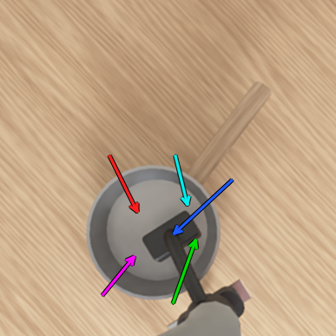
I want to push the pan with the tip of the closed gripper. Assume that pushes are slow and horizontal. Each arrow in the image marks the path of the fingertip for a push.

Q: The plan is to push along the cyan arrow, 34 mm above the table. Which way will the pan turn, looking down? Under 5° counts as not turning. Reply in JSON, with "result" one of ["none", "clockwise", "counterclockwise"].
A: {"result": "clockwise"}
